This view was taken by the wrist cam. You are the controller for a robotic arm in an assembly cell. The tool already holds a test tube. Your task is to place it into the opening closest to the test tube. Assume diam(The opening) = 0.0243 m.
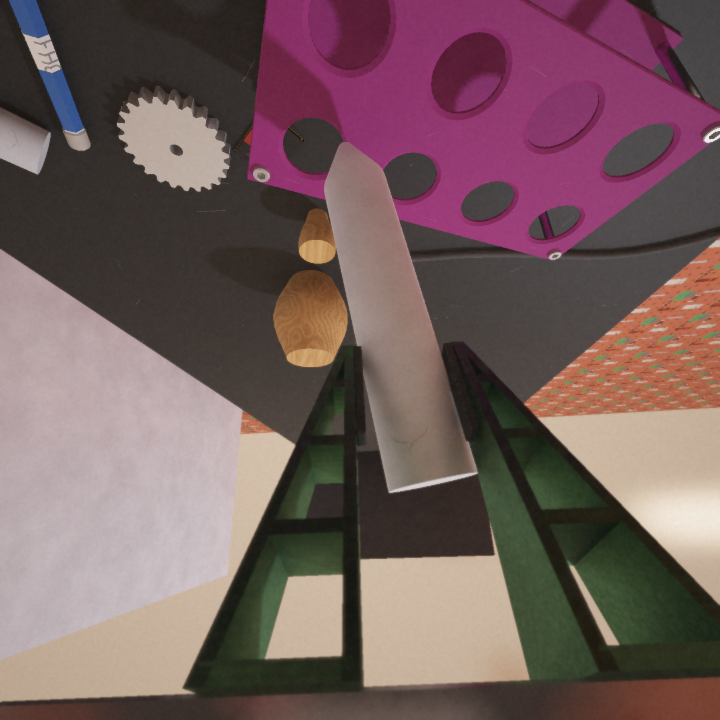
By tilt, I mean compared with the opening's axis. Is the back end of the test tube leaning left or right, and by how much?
Right, 9°
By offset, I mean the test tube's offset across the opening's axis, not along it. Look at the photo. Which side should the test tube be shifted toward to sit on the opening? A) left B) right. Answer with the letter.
A
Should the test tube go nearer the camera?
No
